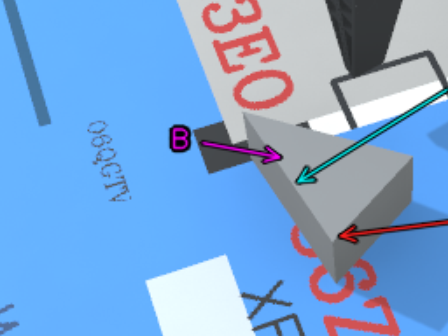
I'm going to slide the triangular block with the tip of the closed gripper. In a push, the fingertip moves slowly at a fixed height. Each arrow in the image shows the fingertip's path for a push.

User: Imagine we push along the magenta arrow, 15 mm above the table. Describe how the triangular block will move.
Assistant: It slides, and turns clockwise by about 20° (seen from above).

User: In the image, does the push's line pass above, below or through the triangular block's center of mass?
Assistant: Above it

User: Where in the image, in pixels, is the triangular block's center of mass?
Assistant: (330, 191)

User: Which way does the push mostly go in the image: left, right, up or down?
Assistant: right
